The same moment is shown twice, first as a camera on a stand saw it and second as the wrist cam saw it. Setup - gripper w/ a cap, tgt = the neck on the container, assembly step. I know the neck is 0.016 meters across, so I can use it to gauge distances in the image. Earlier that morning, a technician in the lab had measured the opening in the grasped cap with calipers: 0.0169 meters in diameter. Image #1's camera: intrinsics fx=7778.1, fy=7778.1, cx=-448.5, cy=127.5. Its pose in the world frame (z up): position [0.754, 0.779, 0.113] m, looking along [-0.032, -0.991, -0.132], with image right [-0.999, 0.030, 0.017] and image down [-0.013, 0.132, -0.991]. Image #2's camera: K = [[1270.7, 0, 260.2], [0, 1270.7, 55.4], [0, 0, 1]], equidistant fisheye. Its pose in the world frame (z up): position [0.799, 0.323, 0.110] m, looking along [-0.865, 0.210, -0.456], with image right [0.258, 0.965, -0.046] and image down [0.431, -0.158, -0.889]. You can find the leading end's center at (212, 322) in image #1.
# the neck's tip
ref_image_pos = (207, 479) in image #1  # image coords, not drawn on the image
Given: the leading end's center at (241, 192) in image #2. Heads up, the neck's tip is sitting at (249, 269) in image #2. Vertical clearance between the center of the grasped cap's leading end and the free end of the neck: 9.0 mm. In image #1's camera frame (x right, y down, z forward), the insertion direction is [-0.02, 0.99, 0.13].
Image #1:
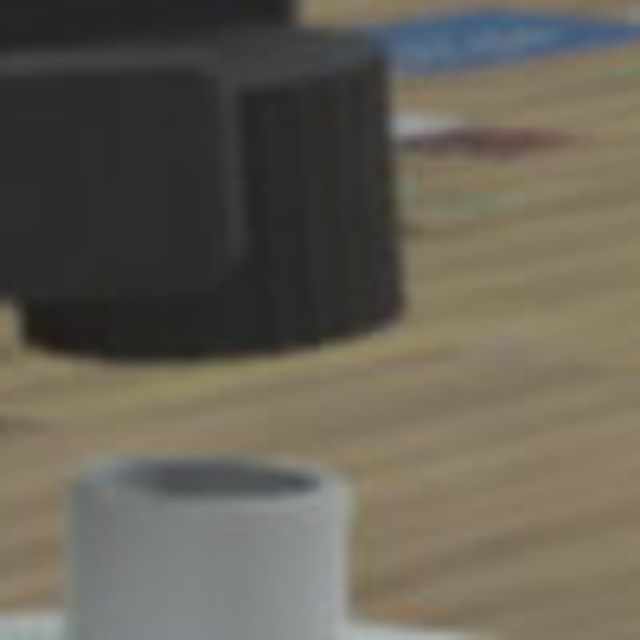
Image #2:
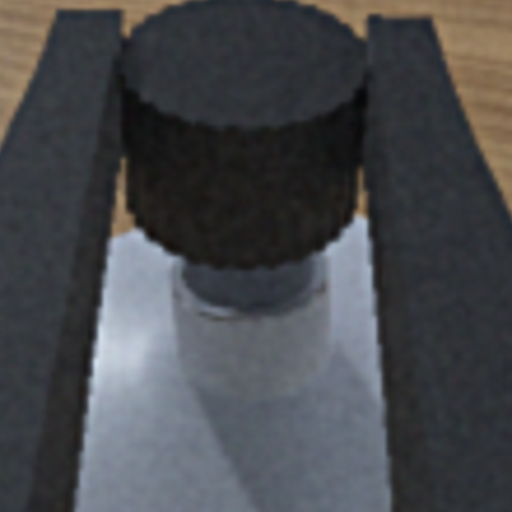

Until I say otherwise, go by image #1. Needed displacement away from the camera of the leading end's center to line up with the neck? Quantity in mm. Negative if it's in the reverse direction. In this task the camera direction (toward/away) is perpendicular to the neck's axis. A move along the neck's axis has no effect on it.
0

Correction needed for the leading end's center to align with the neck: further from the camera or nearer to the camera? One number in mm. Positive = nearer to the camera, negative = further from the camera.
0

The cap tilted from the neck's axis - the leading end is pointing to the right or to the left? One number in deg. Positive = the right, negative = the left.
5.7

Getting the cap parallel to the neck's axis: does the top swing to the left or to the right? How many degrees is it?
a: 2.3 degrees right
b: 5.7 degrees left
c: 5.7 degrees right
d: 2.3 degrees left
c

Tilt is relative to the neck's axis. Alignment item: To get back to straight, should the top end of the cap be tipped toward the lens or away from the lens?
The top end should be tipped 3.2° away from the lens.

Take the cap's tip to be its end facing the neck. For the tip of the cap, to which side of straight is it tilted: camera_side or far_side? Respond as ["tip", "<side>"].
["tip", "far_side"]

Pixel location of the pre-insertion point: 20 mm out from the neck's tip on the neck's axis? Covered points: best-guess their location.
(217, 130)

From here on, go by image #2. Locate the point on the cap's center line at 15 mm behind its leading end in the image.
(244, 57)

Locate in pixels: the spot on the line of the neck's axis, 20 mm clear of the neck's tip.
(237, 89)

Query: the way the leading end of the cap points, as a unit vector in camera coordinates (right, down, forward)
[-0.02, 0.84, 0.54]

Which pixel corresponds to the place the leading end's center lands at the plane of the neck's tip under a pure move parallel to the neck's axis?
(246, 269)

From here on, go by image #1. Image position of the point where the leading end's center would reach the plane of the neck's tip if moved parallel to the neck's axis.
(207, 478)

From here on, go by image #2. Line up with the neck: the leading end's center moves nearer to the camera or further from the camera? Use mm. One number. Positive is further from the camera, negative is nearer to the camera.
0
